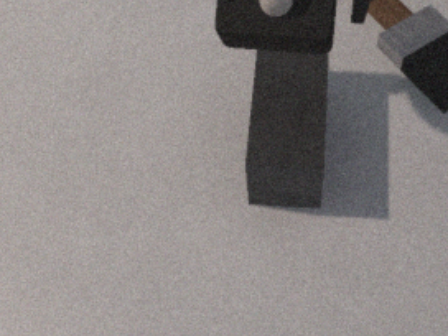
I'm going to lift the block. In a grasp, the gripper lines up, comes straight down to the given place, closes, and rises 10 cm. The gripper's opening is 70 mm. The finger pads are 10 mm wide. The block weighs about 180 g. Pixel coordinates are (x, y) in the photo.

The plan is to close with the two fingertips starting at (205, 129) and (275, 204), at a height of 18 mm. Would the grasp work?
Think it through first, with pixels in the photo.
Way in: clear.
The fingers overlap it by 30 mm from their tips.
They meet a corner or a slope.
That's too steep for friction to hold.
Answer: No.
